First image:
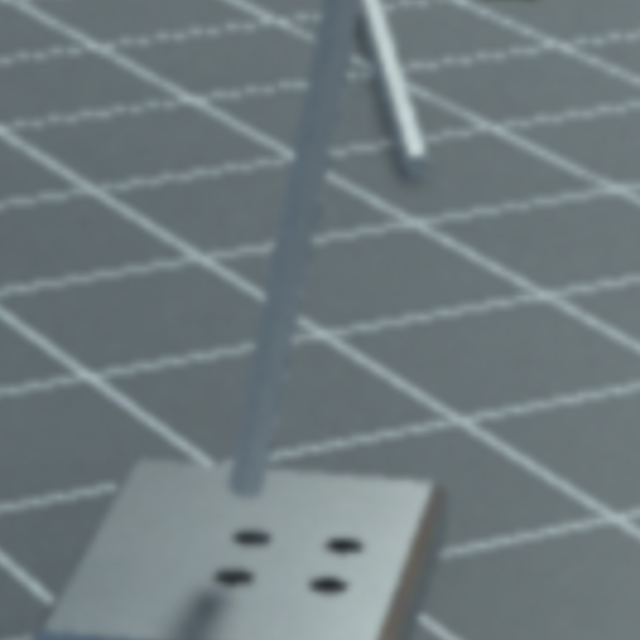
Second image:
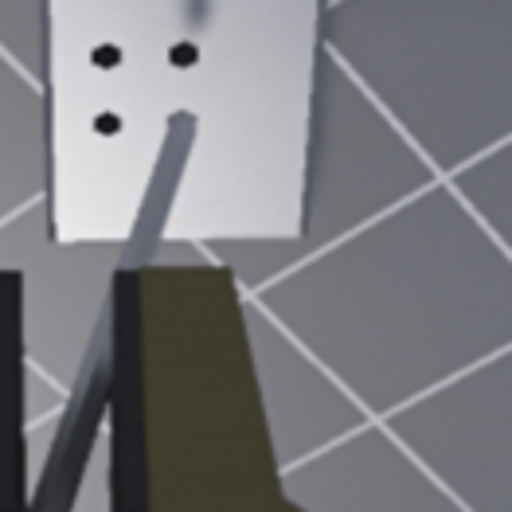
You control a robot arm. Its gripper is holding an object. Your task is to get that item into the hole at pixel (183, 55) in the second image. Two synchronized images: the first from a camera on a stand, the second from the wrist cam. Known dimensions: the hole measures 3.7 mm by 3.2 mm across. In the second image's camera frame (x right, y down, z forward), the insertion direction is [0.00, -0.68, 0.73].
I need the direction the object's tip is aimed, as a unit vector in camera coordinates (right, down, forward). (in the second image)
[0.19, -0.50, 0.84]

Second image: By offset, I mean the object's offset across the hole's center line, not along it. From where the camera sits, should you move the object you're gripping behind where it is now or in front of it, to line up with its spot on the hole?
In front

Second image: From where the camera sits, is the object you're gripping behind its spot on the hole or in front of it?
Behind

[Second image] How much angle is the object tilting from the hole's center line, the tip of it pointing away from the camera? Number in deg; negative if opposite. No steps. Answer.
13

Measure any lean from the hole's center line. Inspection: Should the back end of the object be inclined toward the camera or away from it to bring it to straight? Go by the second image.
The back end should be inclined 13° away from the camera.

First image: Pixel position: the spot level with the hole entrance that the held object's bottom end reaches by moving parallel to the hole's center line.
(243, 559)

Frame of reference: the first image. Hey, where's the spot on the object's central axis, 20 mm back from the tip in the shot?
(285, 286)

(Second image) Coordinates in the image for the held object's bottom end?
(184, 122)

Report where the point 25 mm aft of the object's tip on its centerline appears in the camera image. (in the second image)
(146, 233)

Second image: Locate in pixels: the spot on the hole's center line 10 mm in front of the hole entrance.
(188, 112)

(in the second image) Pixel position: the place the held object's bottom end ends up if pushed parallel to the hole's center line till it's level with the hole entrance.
(182, 87)

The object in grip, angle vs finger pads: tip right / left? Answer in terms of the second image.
Right

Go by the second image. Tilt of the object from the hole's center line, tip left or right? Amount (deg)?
10 deg right

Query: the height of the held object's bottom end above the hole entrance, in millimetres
6

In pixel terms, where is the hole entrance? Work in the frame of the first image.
(234, 577)

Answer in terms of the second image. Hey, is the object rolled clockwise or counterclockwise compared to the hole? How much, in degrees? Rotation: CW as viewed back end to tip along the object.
Can't tell exactly from this view: somewhere between 26 deg clockwise and 9 deg counterclockwise. I'd look again from closer, or from another side.

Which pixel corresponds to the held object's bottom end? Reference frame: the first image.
(245, 489)

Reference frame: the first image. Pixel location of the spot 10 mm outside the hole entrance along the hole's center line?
(236, 463)

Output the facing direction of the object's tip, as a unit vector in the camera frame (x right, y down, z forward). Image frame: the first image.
[-0.12, 0.75, 0.65]
